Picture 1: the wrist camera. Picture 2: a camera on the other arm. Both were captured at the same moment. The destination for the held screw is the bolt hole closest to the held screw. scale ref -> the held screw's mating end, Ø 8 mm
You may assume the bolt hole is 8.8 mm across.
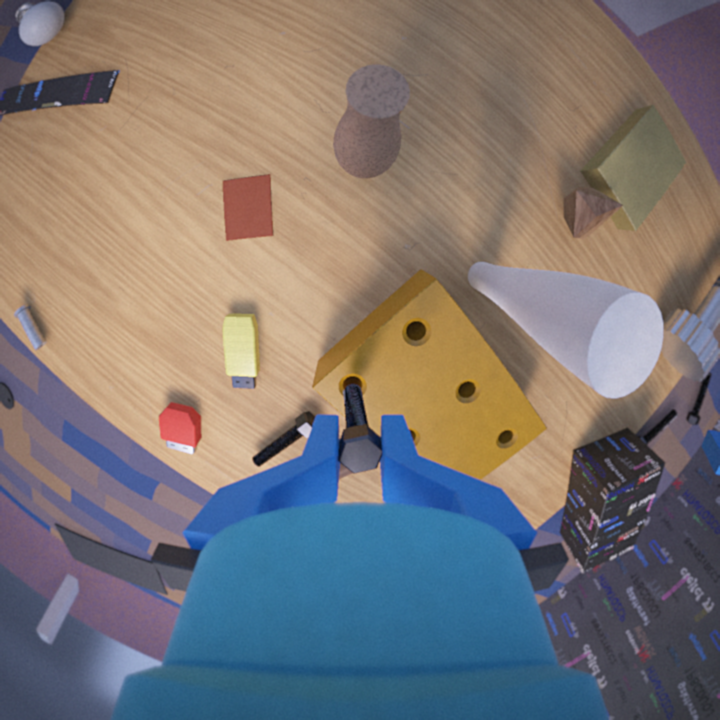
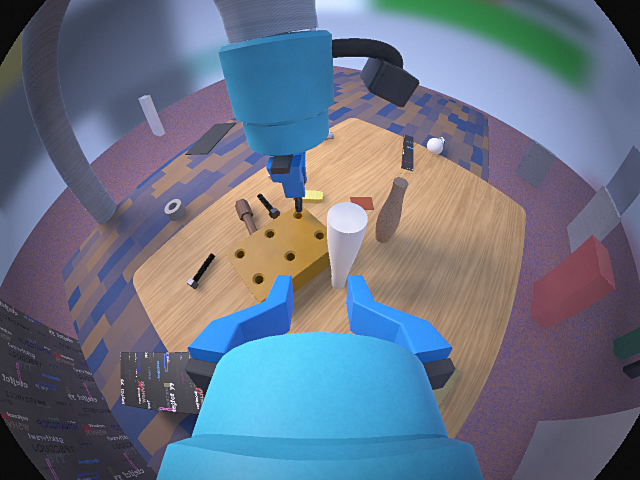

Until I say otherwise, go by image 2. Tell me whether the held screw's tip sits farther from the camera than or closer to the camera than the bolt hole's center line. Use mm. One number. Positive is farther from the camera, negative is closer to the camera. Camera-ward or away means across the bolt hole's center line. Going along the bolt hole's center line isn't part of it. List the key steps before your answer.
Image 2: leading end at (298, 210), bolt hole at (298, 214)
Image 1: leading end at (352, 392), bolt hole at (352, 386)
Let g be the gap along the axis, d the offset away from image 2's camera, and s the offset to the right in image 2
s ≈ 1.1 mm
In image 2 it looks 5.1 mm out along the axis: 0.66 g + 0.75 d = 5.1
In image 1 it looks 0.0 mm across the axis (right is positive): -0.98 d - 0.17 s = 0.0
Solving: g = 7.9 mm, d = -0.2 mm
So: -0.2
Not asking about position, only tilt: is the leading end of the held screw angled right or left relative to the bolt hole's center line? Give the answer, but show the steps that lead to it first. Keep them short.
Leading end at (298, 210)
10 mm back along its center line: (298, 204)
If it were straight, that would be at (298, 203)
The difference has a component of 0.5 px right
At about 0.95 px/mm, that's 0.5 / 0.95 = 0.5 mm
Its back end leans asin(0.5 / 10) = 3° that way, so its leading end points left
So: left
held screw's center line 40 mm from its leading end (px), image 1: (359, 443)
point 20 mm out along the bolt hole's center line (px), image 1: (353, 409)
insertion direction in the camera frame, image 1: [-0.03, -0.37, 0.93]
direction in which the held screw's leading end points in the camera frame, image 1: [-0.07, -0.31, 0.95]
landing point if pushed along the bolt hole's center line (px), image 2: (299, 214)
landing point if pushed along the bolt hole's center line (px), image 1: (352, 384)
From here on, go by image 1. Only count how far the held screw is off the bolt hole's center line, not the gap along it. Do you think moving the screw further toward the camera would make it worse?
Yes
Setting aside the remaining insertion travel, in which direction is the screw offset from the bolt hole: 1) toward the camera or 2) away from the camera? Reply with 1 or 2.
1
